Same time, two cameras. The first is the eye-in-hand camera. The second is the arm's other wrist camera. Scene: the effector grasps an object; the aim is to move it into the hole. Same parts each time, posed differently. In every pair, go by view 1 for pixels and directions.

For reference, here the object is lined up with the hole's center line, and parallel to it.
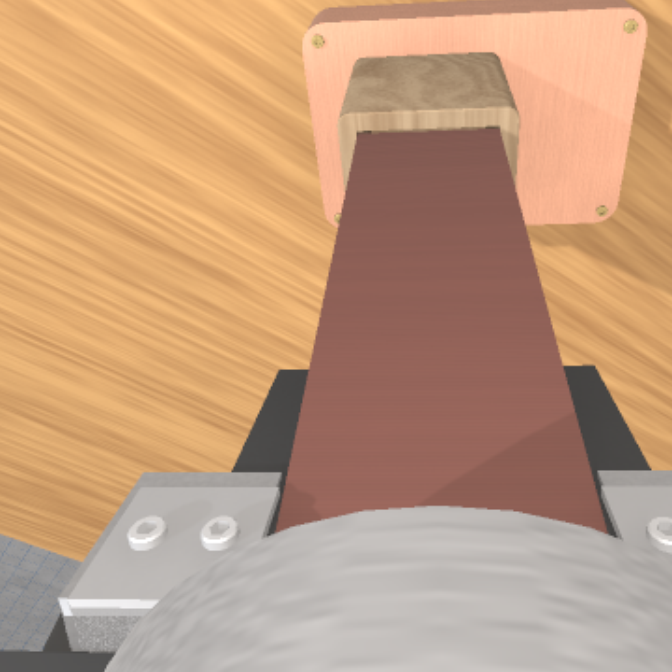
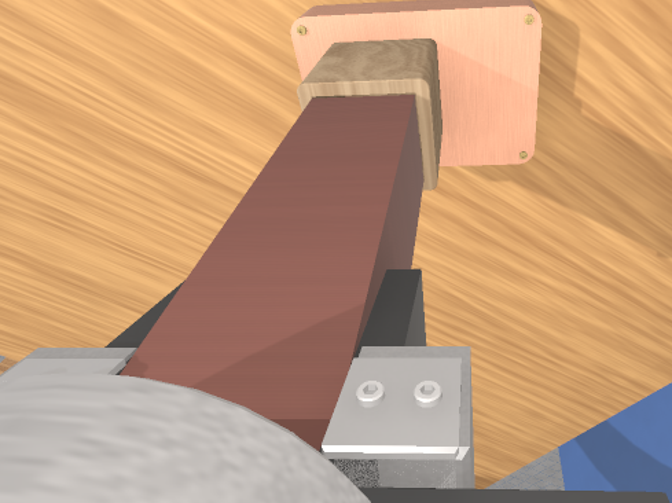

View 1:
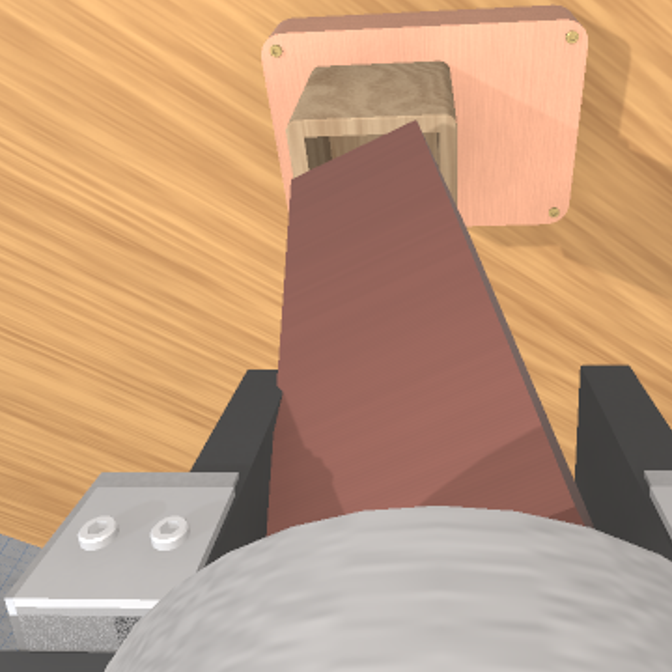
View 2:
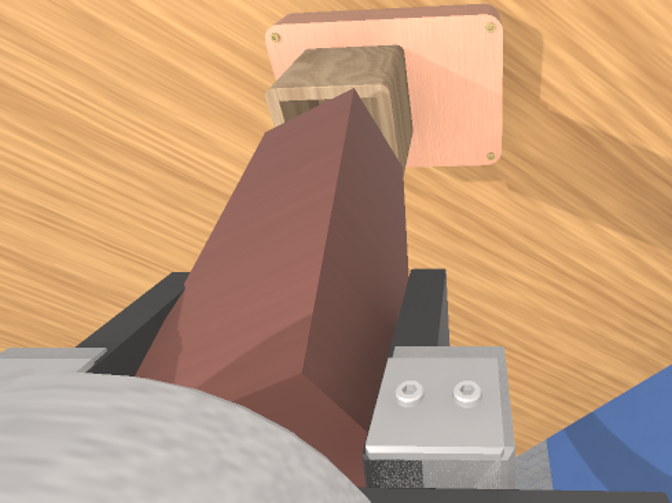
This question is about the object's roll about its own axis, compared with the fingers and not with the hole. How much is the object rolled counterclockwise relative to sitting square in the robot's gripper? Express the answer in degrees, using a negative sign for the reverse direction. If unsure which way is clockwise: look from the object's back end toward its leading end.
22
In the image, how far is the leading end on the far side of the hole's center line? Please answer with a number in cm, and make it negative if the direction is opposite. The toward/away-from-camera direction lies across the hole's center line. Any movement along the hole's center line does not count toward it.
-0.2
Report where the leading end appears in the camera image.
[382, 204]

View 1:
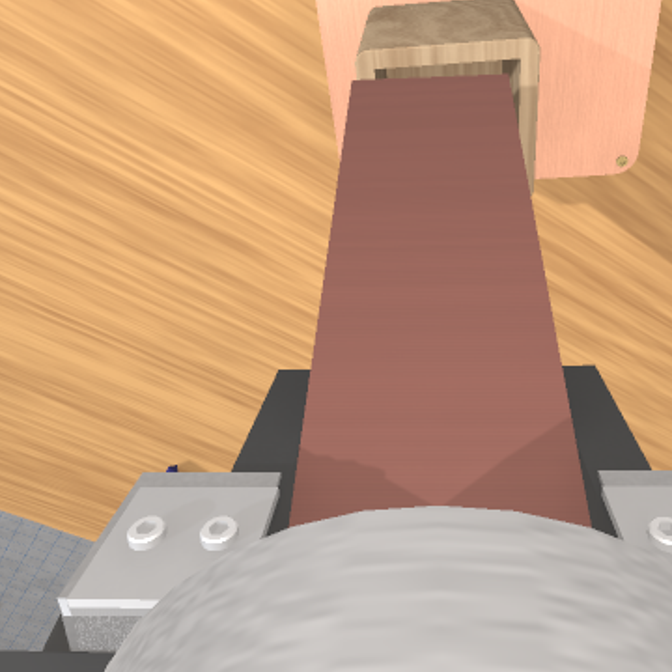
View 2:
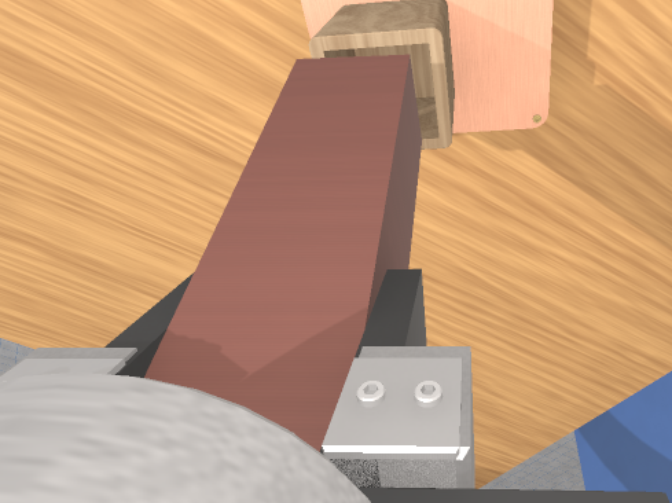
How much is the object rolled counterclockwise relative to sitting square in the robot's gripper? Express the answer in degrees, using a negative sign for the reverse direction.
0
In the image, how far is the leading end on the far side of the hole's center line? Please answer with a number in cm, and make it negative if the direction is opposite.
-0.3
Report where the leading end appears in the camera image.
[430, 140]

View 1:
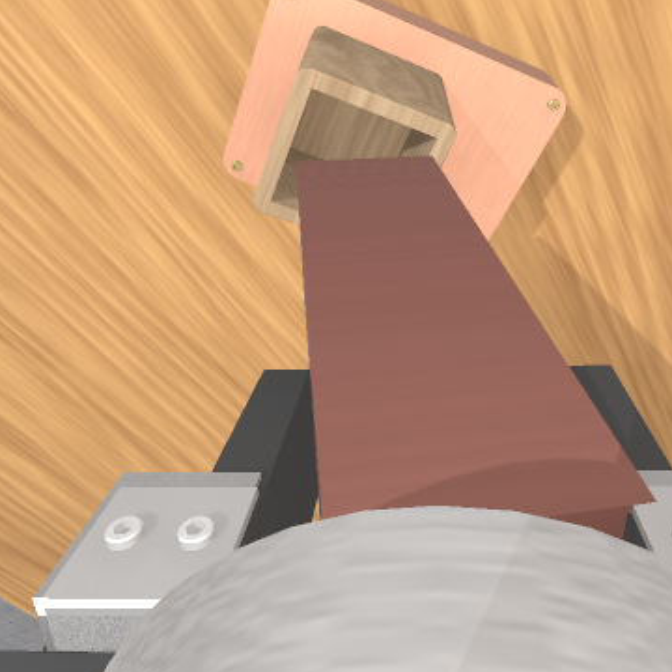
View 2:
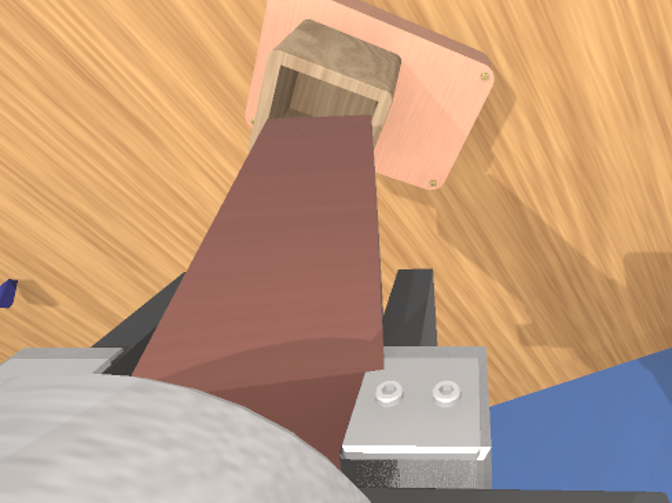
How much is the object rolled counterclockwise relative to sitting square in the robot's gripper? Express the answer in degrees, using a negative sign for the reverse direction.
-4
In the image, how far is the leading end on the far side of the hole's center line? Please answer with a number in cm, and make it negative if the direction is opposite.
0.9
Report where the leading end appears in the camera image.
[365, 220]

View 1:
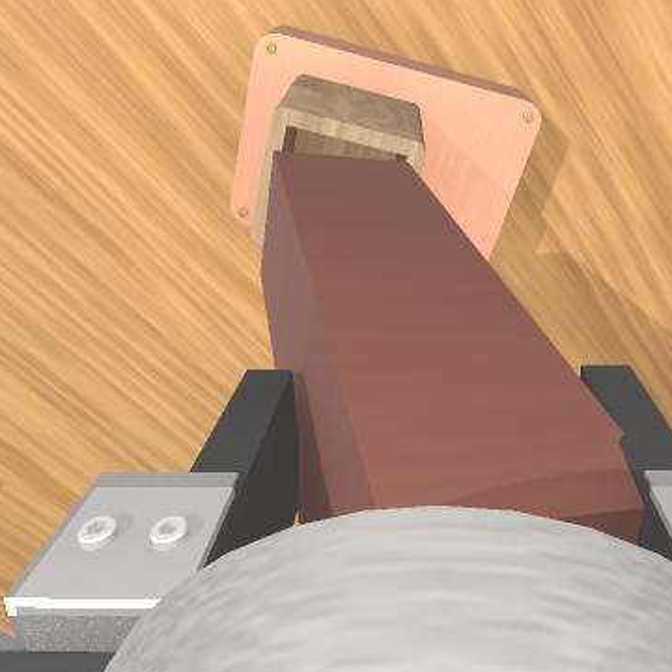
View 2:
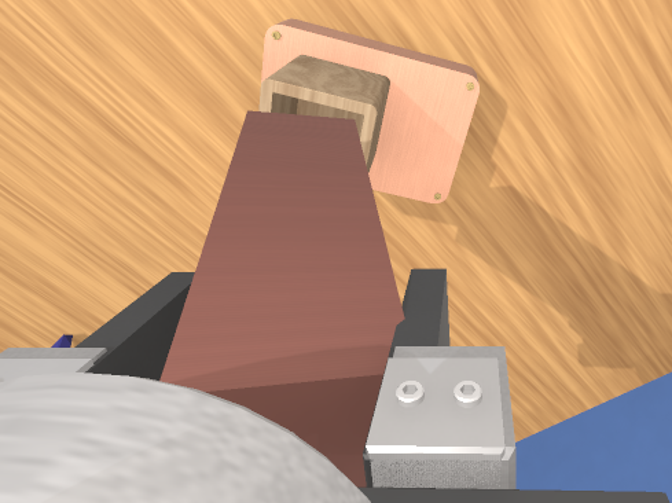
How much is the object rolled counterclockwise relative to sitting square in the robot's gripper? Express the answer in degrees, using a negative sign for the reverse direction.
-14
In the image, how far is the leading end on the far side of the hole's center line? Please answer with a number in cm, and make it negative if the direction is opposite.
-0.3
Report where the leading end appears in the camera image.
[333, 218]

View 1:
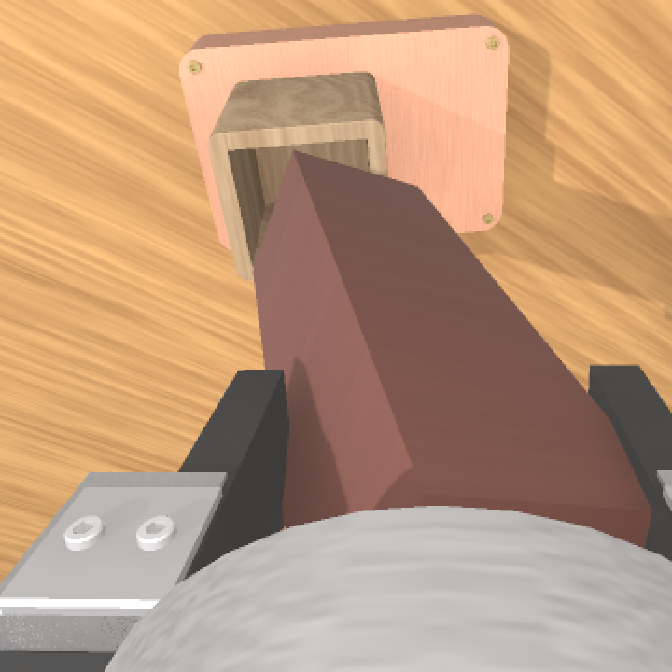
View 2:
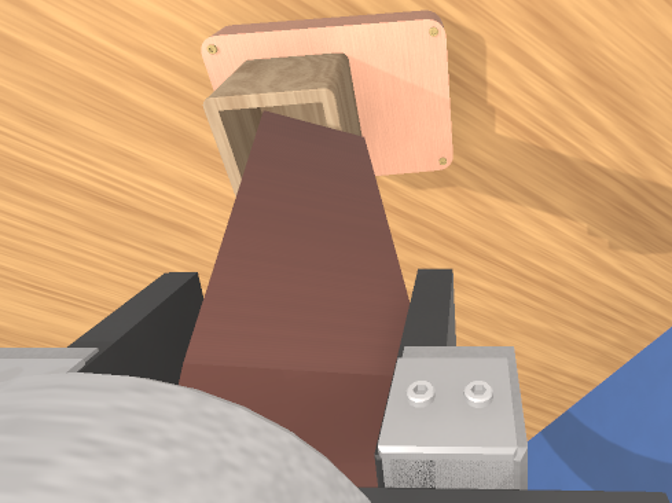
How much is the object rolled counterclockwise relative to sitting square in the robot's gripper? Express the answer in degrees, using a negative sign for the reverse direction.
-25
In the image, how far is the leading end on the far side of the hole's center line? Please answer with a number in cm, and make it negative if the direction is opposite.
0.4
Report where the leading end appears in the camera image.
[335, 228]
